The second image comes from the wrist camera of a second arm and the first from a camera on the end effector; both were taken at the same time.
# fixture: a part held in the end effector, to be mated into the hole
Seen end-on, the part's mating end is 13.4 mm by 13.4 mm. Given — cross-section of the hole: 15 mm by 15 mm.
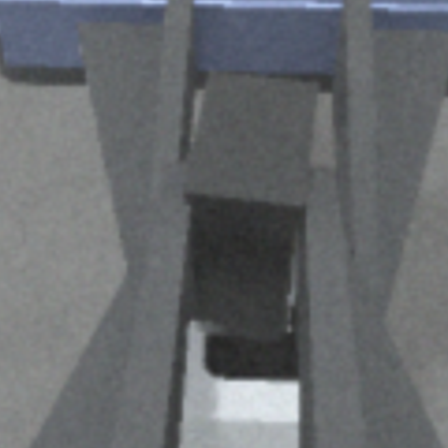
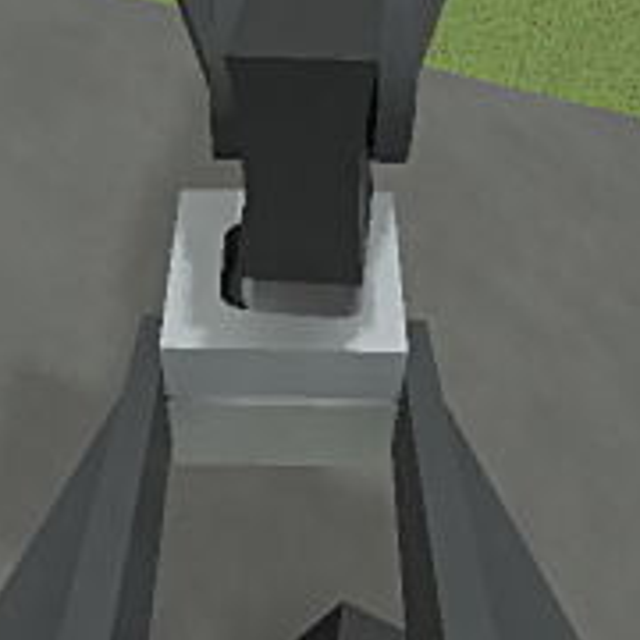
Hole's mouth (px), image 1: [260, 336]
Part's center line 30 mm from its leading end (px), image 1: [253, 142]
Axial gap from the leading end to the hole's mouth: 0.0021 m
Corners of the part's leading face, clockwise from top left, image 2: [258, 243], [366, 249], [360, 320], [243, 312]
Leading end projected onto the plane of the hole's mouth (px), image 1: [242, 308]
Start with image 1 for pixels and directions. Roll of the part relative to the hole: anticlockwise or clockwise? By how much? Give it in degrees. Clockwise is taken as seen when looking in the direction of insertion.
Clockwise, 5.6 deg
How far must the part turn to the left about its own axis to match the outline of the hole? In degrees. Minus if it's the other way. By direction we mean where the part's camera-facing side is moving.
-5.6
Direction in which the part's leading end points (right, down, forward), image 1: [0.00, 0.63, 0.78]
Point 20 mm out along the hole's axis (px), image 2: [287, 121]
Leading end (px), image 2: [307, 279]
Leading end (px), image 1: [242, 298]
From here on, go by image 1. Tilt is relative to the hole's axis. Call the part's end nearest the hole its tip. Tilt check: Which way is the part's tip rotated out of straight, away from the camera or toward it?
The tip is rotated 5.7° away from the camera.
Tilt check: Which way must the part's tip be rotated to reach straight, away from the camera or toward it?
The tip must be rotated 5.7° toward the camera.
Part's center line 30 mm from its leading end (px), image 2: [310, 22]
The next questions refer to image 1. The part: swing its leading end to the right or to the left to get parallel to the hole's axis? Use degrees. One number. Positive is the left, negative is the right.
-1.3
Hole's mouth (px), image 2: [284, 264]
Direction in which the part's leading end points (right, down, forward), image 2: [0.03, 0.72, 0.69]
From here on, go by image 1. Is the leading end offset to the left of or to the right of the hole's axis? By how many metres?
Left, 0.0026 m
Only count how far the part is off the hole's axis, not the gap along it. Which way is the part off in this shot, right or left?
It's off to the left.
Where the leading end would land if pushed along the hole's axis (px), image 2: [306, 292]
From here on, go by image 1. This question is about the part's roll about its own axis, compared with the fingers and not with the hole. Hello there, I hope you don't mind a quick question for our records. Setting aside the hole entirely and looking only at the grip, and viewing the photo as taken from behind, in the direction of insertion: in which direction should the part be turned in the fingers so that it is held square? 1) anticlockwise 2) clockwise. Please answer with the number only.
1
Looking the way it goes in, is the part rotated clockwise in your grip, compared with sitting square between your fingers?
Yes
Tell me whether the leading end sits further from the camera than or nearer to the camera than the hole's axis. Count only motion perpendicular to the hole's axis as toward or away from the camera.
Further
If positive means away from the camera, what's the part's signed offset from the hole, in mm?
+4.7 mm
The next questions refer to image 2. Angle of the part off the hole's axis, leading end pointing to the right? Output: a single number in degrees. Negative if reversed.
1.3
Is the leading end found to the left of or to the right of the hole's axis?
Right
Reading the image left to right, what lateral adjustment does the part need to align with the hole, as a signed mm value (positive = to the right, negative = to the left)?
-2.6 mm
